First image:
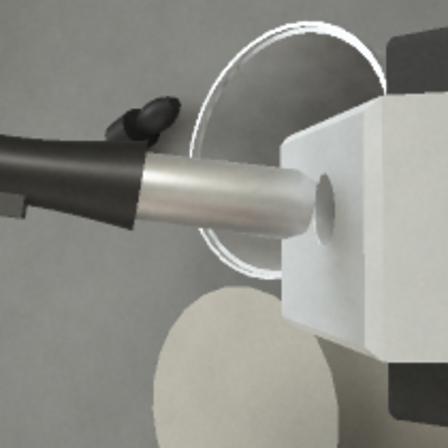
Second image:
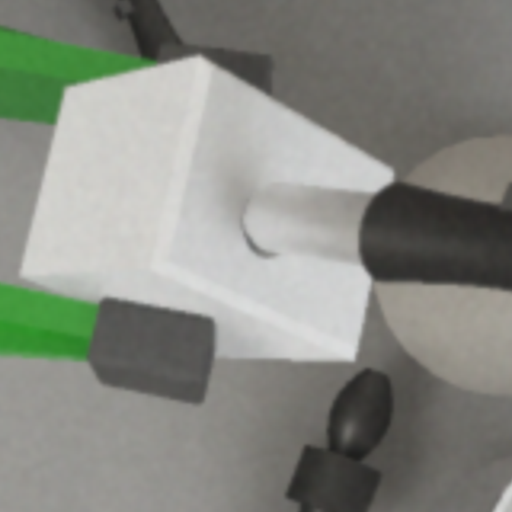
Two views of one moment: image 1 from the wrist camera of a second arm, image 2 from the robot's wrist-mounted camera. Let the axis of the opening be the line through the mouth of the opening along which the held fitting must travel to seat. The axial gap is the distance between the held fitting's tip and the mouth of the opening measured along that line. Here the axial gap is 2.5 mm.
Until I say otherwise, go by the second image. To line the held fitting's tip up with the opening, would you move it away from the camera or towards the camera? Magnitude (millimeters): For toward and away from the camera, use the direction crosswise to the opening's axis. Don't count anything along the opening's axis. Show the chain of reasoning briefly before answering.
The second image: leading end at (262, 215), opening at (266, 223)
The first image: leading end at (308, 206), opening at (323, 210)
Let g be the gap along the axis, d the offset away from the second image's camera, and s the offset downward in the second image
s ≈ -1.1 mm
In the second image it looks -0.4 mm out along the axis: 0.75 g + 0.66 d = -0.4
In the first image it looks 1.5 mm out along the axis: 0.97 g + 0.23 d + 0.1 s = 1.5
Solving: g = 2.5 mm, d = -3.4 mm
So: away, 3.4 mm
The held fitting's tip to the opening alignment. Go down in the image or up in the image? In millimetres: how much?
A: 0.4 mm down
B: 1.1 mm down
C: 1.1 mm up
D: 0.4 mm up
B
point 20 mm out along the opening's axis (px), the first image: (141, 214)
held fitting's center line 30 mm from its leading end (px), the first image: (39, 173)
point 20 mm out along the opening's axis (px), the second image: (410, 211)
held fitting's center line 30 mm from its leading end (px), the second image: (493, 246)
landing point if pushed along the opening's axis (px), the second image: (246, 216)
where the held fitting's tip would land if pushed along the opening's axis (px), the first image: (332, 206)
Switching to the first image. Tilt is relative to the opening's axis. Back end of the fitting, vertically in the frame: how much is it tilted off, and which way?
10°, up
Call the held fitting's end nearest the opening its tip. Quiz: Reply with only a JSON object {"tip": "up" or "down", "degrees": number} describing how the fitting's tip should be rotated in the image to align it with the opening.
{"tip": "up", "degrees": 10}
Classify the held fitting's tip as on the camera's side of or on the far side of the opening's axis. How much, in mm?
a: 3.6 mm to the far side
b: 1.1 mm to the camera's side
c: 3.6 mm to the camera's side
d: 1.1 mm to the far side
c
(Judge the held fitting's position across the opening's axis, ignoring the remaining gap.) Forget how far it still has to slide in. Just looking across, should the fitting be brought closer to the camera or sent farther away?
farther away
